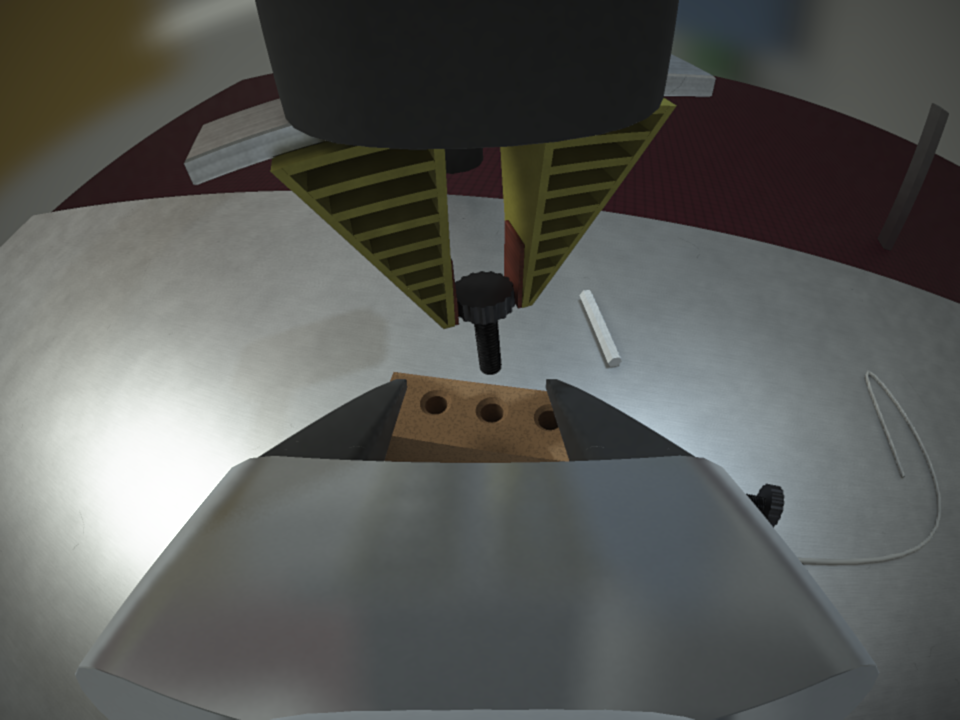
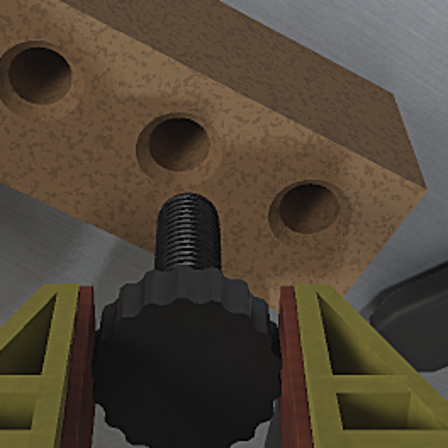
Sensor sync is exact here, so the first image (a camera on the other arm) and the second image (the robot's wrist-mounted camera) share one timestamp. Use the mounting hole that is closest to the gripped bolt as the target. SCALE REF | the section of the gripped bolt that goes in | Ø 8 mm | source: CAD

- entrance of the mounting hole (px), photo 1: (491, 410)
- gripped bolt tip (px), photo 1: (490, 367)
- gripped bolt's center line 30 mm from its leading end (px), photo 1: (483, 299)
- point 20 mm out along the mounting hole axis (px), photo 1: (489, 378)
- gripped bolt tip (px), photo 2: (188, 219)
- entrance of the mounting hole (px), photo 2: (179, 150)
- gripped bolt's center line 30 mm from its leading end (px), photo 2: (187, 356)
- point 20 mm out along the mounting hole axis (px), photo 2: (177, 226)
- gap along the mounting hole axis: 22.4 mm
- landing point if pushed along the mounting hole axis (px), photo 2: (188, 134)
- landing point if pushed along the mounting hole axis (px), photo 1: (492, 403)

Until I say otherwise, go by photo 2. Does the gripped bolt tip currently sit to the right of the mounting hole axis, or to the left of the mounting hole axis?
right

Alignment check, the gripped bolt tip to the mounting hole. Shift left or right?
left

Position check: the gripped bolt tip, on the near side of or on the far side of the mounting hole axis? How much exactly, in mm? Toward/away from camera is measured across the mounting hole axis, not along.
near side, 2.8 mm

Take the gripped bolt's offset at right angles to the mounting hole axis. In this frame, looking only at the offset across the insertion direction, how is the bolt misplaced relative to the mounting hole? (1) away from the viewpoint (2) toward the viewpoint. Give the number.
2
